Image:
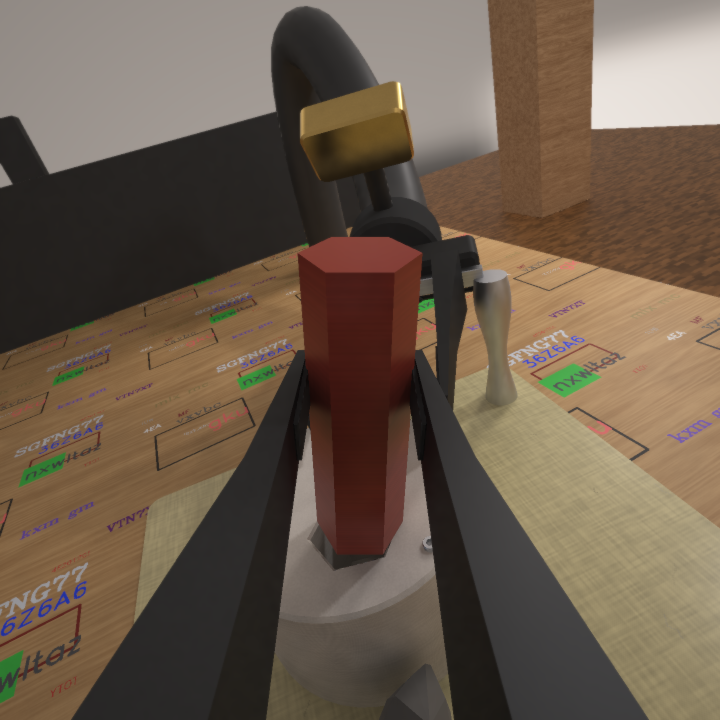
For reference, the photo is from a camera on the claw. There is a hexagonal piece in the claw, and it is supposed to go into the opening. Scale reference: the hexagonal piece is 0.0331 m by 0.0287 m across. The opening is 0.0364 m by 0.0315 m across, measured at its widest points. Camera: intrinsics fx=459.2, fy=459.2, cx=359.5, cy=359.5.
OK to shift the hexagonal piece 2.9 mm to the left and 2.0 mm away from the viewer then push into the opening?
No. Swing the hexagonal piece's top 13 degrees to the left and 4 degrees away from the viewer, pivoting on its lower end. Twist it 7 degrees anticlockwise, as seen from its top. Then make that move, and guide it straight in.
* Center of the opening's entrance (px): (354, 527)
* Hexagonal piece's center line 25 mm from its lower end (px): (360, 474)
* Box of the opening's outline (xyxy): [312, 493, 397, 566]
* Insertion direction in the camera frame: [0.23, 0.83, 0.50]
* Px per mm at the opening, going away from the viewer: 2.0
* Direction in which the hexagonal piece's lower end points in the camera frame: [0.00, 0.85, 0.52]
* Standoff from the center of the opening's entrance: 3.9 mm
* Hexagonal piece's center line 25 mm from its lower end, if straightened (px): (344, 475)
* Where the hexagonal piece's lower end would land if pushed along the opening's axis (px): (362, 528)
